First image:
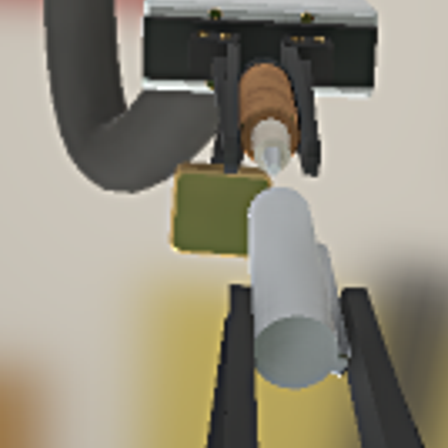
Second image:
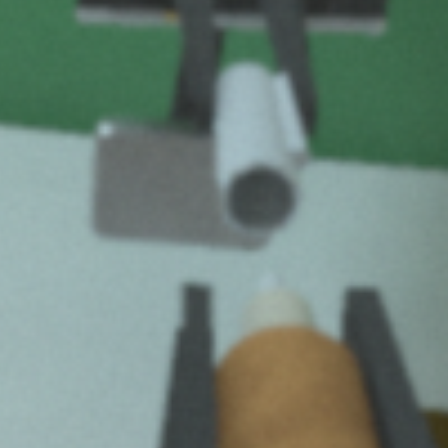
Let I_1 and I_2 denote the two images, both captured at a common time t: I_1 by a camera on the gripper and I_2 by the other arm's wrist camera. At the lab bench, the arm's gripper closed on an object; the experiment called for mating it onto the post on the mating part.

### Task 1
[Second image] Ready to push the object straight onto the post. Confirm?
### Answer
Yes. It's lined up and straight, so guide it straight on.
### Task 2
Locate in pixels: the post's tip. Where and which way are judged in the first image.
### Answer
(273, 169)
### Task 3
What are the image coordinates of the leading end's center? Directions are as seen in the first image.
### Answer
(279, 215)
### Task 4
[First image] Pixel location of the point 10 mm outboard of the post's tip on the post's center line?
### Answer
(275, 185)
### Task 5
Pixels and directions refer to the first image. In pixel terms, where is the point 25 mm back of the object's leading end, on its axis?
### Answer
(286, 272)
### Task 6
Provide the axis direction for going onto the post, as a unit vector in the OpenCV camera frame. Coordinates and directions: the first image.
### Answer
[-0.02, -0.18, 0.98]
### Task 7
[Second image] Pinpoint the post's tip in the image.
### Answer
(271, 282)
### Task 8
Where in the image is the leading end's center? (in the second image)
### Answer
(260, 200)
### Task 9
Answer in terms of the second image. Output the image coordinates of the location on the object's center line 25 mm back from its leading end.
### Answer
(252, 141)
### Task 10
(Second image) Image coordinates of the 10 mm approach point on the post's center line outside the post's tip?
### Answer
(267, 248)
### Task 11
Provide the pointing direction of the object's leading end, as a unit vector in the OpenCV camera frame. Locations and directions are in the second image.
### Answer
[0.02, 0.19, -0.98]
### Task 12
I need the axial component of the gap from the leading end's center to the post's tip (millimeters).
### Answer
27
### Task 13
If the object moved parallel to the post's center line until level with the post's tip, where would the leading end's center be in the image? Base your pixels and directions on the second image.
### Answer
(271, 282)
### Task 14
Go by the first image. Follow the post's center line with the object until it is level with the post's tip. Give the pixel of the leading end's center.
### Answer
(273, 169)
